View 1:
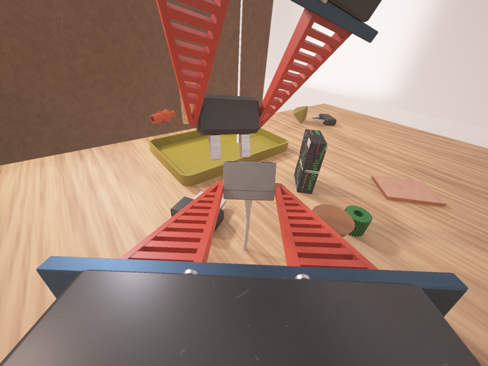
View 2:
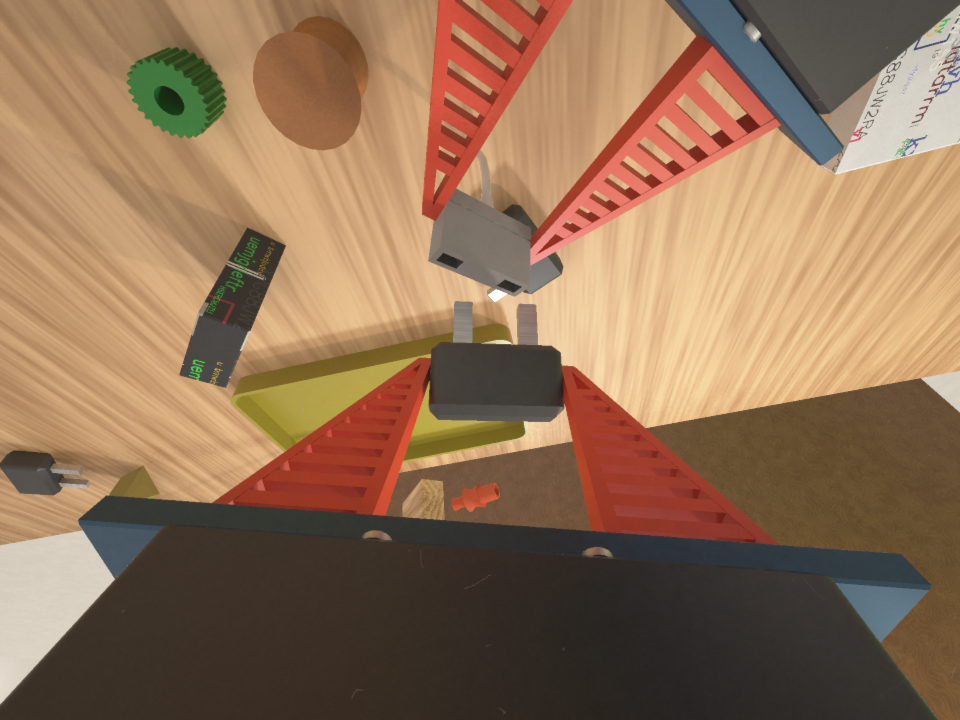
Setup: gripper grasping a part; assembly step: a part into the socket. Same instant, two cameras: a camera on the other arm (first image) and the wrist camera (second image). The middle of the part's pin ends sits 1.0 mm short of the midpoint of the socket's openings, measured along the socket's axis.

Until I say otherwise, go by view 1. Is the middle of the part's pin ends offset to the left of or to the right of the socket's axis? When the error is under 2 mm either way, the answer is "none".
Left
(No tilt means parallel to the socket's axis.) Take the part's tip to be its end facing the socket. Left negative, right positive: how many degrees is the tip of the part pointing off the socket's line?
4°
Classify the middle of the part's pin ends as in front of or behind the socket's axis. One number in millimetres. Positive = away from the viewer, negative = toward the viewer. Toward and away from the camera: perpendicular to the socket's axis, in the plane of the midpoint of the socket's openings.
11.8
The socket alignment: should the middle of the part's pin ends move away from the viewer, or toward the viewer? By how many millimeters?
Toward, 11.8 mm
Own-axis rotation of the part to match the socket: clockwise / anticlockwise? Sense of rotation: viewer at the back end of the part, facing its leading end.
Clockwise
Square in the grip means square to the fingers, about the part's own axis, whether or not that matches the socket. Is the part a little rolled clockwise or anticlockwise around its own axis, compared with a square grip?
Clockwise
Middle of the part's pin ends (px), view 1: (230, 158)
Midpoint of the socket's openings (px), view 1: (249, 162)
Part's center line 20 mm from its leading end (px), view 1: (229, 128)
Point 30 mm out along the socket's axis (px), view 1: (251, 112)
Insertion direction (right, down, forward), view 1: [-0.03, 0.98, 0.21]
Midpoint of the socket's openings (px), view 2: (481, 274)
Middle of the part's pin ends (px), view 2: (495, 304)
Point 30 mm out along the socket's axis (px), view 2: (474, 364)
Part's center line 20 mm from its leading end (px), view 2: (495, 358)
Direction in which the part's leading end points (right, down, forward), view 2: [0.01, -0.94, 0.33]
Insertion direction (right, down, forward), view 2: [0.07, -0.93, 0.37]
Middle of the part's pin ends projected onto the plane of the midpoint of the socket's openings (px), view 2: (495, 302)
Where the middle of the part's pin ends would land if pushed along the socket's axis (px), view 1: (230, 160)
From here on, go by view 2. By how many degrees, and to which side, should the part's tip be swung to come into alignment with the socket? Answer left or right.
3 degrees, right
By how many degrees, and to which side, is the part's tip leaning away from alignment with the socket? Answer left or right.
3 degrees, left
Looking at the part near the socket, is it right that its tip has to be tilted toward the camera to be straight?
No
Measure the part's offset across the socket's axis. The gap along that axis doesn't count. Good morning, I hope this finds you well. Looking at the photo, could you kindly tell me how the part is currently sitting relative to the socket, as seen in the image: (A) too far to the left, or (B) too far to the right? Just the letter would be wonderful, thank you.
B
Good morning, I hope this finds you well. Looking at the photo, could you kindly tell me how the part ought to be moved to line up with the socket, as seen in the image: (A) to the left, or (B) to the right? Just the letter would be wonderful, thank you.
A
